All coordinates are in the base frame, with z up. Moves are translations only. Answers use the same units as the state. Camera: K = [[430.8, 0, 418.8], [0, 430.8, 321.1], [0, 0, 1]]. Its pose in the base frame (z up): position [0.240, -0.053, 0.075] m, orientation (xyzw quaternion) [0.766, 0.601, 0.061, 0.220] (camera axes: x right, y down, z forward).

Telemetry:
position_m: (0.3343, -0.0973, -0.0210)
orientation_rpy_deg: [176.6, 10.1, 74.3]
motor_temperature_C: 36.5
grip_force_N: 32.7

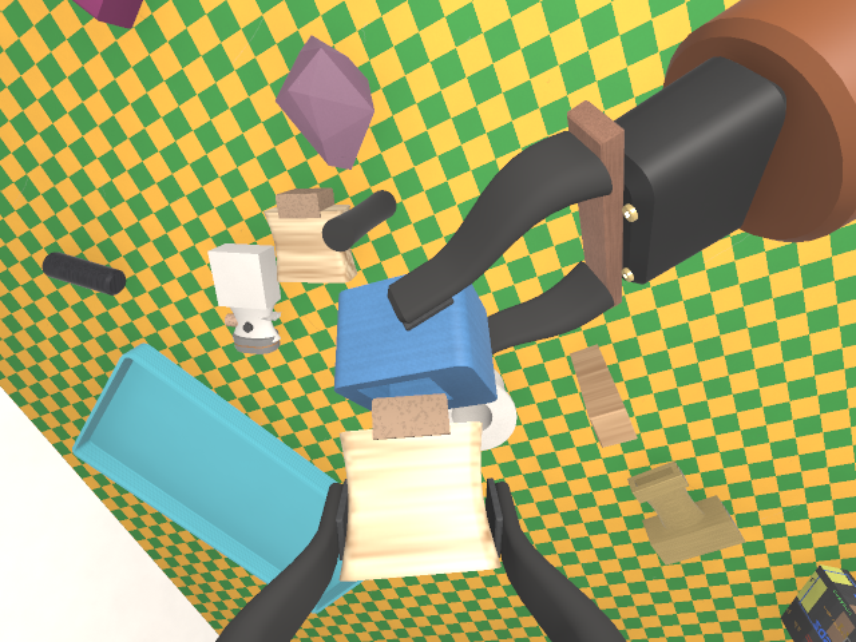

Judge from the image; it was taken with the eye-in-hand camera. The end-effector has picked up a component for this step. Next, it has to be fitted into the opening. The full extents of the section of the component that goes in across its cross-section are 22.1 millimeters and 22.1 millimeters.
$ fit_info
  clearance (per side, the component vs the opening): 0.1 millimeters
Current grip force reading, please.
32.7 N
